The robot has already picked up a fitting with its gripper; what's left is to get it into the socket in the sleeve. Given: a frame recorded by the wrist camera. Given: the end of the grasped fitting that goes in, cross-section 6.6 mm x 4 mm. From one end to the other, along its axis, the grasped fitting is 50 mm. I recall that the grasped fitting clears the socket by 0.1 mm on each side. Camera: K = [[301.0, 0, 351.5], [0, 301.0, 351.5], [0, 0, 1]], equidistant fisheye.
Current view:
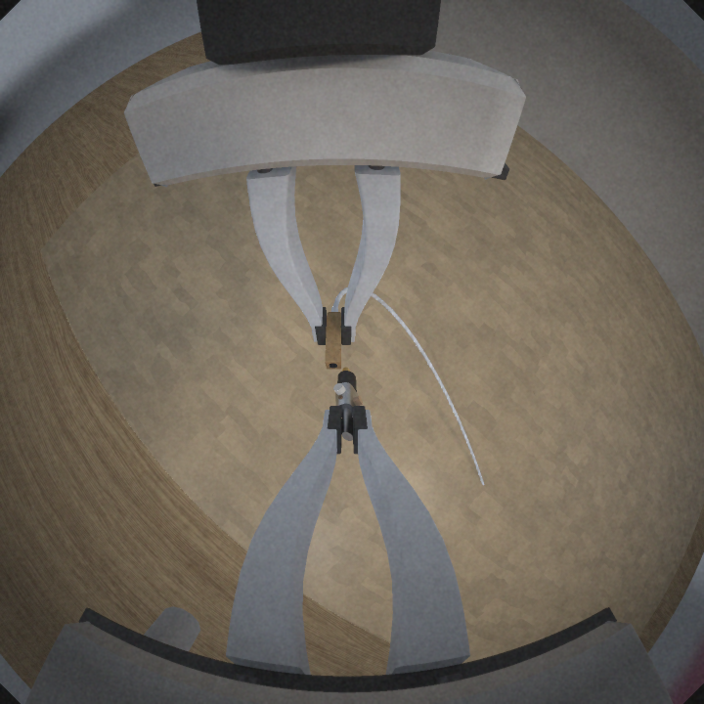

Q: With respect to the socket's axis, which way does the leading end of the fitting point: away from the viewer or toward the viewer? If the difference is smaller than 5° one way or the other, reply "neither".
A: away

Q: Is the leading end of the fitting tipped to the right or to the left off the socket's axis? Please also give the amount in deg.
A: 0.1° right

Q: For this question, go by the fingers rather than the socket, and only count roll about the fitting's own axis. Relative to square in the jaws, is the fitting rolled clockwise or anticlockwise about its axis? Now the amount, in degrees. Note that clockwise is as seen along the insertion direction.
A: Can't tell exactly from this view: somewhere between 11.0° clockwise and 33.0° anticlockwise. I'd look again from closer, or from another side.

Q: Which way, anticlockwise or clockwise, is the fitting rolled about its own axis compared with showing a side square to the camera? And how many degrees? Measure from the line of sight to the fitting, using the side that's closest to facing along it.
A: Can't tell exactly from this view: probably between 7.0° clockwise and 37.0° anticlockwise. I'd look again from closer, or from another side.

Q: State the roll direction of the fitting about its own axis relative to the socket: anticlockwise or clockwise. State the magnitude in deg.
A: Hard to tell from this view: probably between 9.0° clockwise and 34.0° anticlockwise. A closer look or another angle would help.
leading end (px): [346, 371]
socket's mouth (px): [333, 365]
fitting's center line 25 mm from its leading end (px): [347, 400]
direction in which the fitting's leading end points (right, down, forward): [-0.02, -0.59, 0.81]
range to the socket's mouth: 18.3 cm
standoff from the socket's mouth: 2.7 mm
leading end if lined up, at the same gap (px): [333, 369]
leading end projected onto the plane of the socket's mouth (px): [346, 366]
